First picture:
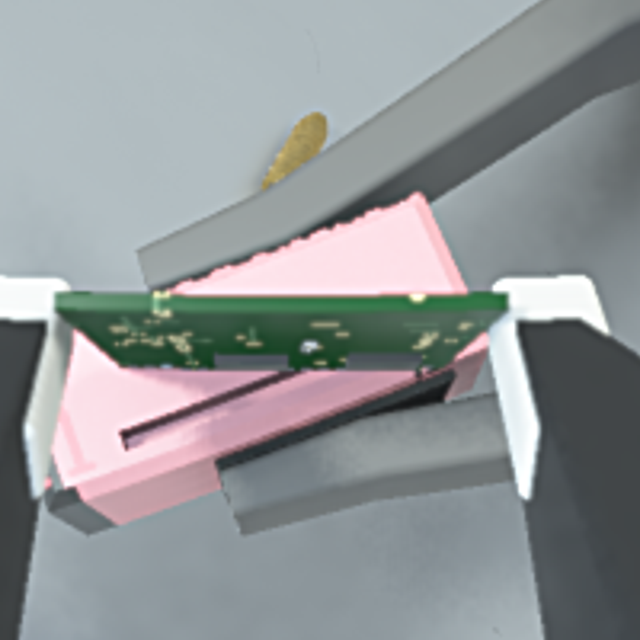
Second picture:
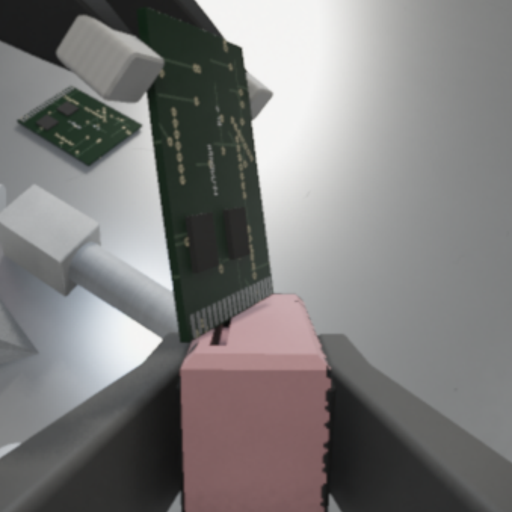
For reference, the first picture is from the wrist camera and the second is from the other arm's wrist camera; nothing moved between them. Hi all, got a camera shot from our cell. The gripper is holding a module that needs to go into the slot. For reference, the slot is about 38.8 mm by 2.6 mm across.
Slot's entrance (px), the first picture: (276, 384)
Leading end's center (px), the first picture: (281, 364)
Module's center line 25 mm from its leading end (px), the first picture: (281, 340)
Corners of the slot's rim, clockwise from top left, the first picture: (117, 431), (423, 314), (432, 334), (125, 451)
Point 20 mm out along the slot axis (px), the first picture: (267, 345)
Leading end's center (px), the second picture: (234, 315)
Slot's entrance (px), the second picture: (224, 319)
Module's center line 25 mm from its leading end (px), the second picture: (215, 175)
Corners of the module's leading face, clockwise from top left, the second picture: (180, 343), (266, 295), (273, 294), (189, 343)
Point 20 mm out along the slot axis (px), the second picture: (224, 208)
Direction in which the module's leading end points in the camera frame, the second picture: [0.12, 0.97, 0.19]
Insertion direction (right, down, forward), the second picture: [0.00, 0.98, 0.20]
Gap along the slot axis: 1.0 mm
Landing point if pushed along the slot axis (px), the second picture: (234, 321)
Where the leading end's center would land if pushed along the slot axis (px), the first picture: (281, 366)
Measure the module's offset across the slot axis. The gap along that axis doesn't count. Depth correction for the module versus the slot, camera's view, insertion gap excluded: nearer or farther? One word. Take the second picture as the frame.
farther
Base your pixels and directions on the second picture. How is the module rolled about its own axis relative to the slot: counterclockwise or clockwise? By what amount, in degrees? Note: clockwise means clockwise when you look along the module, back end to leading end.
21 degrees clockwise
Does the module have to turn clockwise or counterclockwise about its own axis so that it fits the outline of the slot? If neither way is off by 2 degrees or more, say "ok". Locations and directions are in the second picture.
Counterclockwise
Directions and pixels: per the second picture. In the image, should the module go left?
Yes
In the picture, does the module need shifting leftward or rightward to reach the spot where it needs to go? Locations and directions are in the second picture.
It needs shifting leftward.
